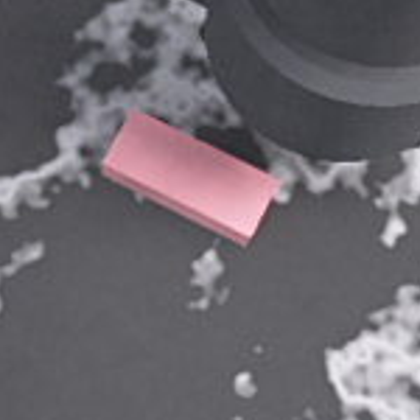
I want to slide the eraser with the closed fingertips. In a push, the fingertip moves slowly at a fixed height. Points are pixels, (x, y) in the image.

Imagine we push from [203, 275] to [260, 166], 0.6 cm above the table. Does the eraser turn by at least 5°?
Yes
